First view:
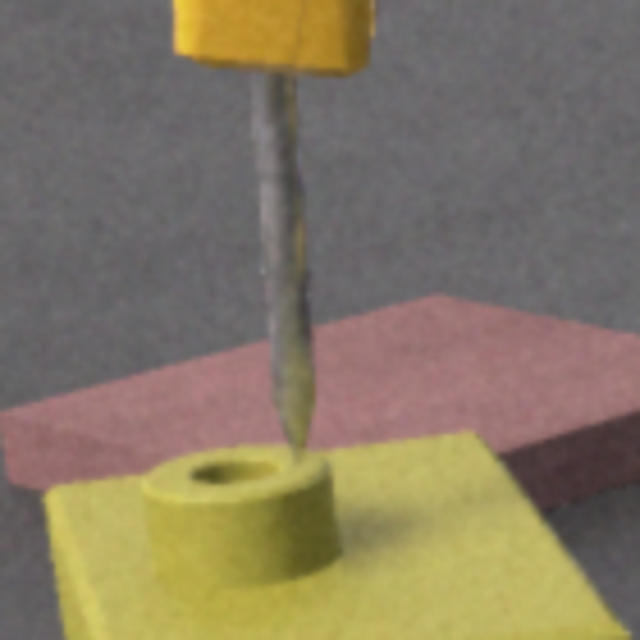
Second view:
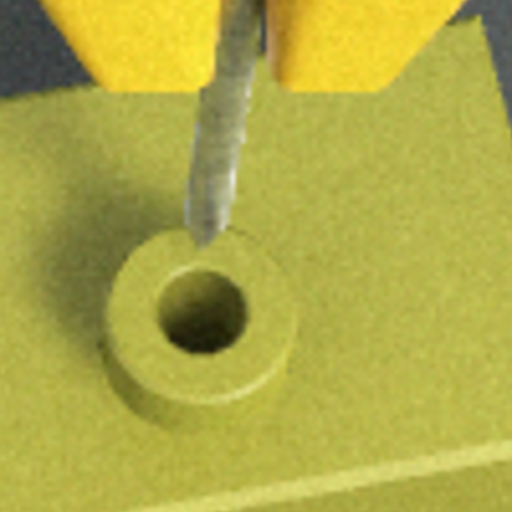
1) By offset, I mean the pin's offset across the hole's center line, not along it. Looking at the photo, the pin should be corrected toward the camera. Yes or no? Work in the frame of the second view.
Yes
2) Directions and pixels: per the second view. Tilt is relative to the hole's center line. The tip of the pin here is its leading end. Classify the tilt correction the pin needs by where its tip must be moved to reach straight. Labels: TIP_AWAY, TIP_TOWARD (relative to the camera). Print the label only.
TIP_AWAY
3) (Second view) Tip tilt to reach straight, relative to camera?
4° away from the camera.
